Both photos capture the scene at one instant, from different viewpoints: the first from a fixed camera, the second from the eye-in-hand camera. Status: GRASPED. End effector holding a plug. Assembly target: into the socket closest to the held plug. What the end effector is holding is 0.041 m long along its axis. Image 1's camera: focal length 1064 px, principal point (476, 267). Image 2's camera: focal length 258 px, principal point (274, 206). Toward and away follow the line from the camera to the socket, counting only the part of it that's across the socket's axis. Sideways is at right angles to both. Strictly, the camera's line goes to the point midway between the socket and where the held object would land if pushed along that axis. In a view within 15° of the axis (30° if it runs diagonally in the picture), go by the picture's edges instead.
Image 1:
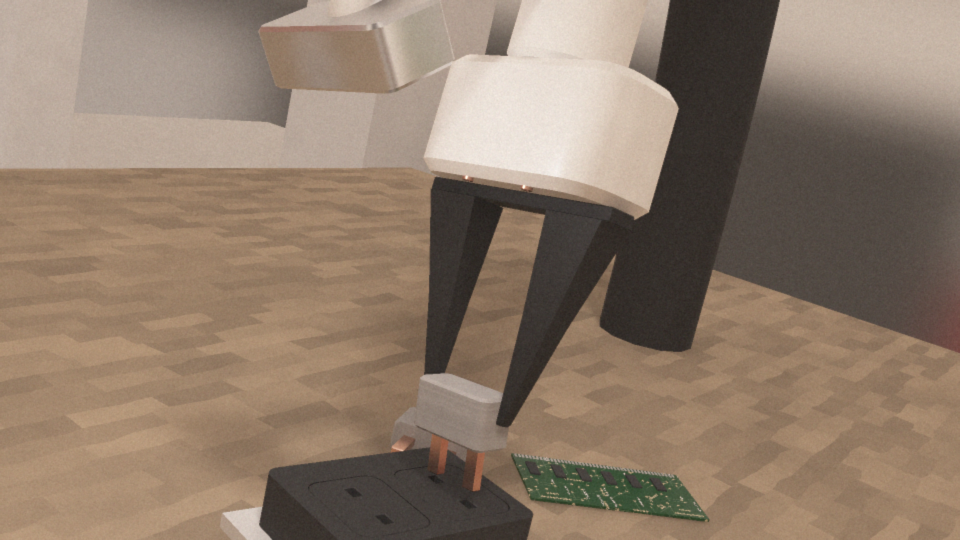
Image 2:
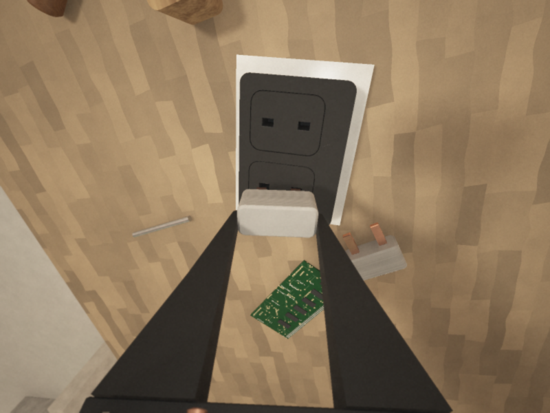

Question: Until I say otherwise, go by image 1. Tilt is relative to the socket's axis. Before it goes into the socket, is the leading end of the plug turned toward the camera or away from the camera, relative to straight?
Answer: toward
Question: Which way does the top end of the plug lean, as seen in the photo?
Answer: Left
